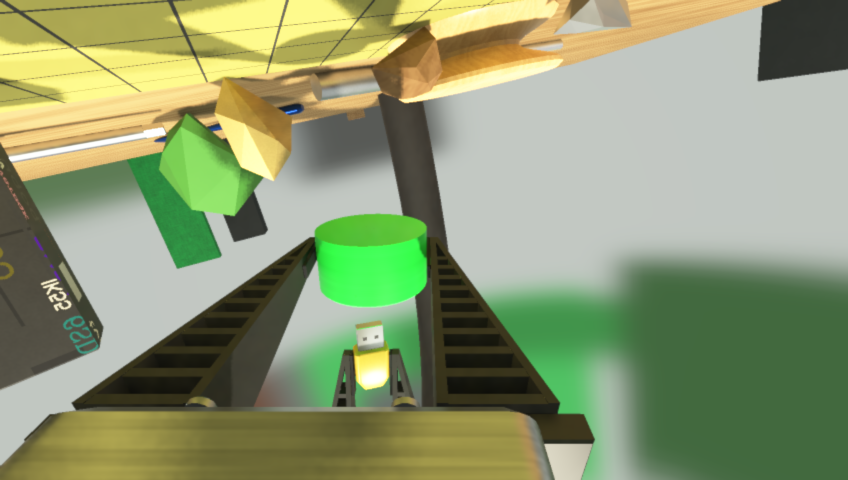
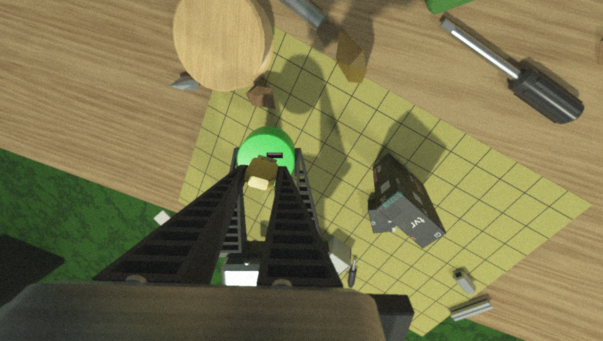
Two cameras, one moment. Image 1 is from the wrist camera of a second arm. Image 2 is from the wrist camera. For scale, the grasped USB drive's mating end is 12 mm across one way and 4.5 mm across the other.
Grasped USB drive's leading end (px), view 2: (267, 160)
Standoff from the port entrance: 27 mm
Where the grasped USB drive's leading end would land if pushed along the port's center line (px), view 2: (271, 146)
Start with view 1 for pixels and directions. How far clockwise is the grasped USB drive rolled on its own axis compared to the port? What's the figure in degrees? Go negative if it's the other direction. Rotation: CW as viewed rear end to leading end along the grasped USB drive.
17
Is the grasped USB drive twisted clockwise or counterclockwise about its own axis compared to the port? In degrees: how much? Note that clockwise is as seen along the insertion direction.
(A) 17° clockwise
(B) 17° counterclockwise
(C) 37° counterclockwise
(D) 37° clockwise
A
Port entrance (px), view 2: (274, 155)
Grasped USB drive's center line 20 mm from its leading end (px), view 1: (371, 361)
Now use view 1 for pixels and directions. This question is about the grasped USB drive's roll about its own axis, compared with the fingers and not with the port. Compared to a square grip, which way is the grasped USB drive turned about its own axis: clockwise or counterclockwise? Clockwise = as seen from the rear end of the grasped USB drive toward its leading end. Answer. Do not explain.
Clockwise
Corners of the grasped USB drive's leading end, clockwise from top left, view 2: (258, 154), (277, 159), (275, 166), (256, 160)
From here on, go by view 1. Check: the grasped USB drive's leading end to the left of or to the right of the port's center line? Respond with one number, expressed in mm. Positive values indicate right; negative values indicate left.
3
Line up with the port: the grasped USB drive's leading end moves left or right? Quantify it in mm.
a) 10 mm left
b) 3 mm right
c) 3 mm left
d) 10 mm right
c
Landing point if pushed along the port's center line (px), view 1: (366, 270)
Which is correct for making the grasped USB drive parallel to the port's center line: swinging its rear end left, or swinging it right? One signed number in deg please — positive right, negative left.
-1
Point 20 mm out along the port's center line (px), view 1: (362, 318)
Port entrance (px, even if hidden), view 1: (359, 276)
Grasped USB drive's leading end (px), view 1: (369, 324)
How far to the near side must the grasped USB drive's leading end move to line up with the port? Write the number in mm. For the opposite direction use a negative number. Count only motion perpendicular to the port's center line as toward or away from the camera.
6
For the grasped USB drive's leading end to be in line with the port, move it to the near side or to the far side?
Near side
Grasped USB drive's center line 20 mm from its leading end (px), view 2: (262, 172)
